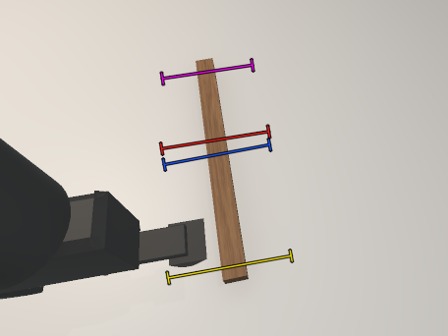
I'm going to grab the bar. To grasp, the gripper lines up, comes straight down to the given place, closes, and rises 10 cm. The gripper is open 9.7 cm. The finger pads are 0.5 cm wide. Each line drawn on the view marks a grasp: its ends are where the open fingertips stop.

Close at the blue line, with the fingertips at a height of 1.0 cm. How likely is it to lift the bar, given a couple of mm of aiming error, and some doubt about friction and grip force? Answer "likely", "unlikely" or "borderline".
likely
